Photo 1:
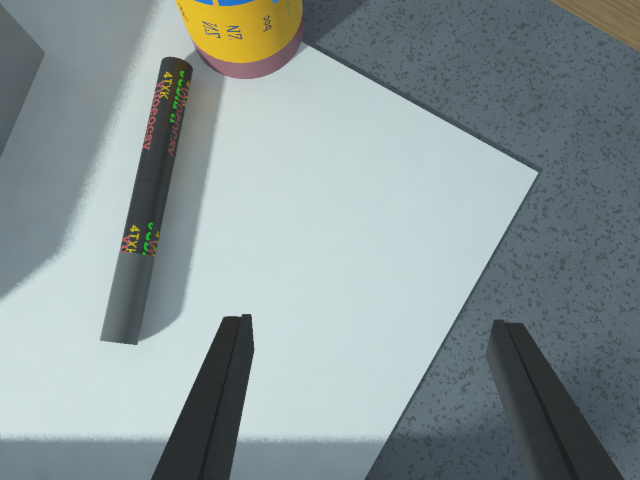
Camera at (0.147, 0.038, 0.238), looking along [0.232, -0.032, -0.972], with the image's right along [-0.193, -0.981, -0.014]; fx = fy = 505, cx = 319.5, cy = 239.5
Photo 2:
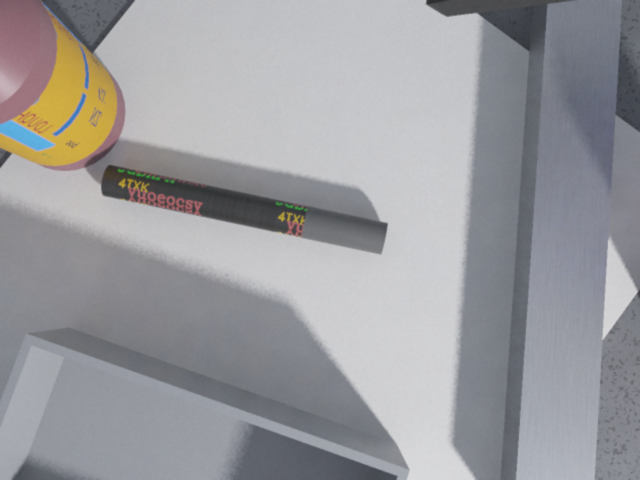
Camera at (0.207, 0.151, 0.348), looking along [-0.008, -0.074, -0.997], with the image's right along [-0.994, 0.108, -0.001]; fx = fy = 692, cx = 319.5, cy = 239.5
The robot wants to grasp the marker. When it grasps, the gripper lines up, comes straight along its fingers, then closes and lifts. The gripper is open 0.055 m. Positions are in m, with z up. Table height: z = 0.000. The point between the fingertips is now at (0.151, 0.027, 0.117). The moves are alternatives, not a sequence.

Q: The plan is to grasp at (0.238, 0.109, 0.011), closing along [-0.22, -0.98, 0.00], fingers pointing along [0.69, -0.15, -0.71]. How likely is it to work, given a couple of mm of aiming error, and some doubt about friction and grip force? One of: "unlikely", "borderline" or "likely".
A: likely

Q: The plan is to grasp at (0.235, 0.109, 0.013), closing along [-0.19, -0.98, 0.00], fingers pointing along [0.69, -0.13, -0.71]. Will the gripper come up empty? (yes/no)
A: no

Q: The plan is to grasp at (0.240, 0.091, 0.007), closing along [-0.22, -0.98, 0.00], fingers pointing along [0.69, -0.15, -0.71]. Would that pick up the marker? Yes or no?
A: Yes

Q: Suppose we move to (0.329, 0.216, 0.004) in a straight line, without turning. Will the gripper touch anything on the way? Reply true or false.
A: true

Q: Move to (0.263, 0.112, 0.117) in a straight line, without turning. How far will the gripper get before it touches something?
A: All the way
